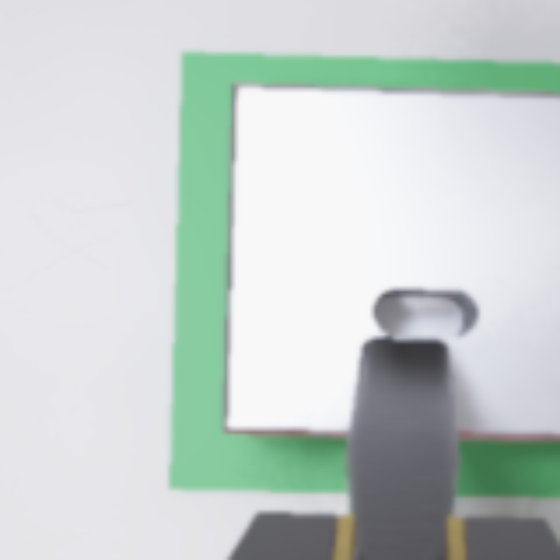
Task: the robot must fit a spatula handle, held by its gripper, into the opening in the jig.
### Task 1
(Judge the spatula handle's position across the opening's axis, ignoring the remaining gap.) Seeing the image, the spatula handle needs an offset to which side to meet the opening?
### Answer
The right
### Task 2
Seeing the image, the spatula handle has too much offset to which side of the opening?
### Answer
The left
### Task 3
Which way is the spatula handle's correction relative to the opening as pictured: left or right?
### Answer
Right
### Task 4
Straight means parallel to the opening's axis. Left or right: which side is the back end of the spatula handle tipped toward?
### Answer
Left
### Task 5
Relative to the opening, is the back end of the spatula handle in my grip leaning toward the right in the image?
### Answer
No
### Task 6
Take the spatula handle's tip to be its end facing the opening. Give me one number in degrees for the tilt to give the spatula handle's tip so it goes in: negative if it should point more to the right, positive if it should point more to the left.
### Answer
+3°
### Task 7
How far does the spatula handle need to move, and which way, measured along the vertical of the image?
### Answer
5.7 mm toward the top
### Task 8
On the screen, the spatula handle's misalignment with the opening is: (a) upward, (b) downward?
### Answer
(b) downward
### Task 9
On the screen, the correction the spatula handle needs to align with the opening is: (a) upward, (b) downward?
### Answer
(a) upward
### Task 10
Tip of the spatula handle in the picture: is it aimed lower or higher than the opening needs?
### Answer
higher
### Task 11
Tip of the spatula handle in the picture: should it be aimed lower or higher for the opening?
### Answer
lower
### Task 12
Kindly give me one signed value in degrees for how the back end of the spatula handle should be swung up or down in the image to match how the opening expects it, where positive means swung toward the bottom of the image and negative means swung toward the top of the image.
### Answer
-16°
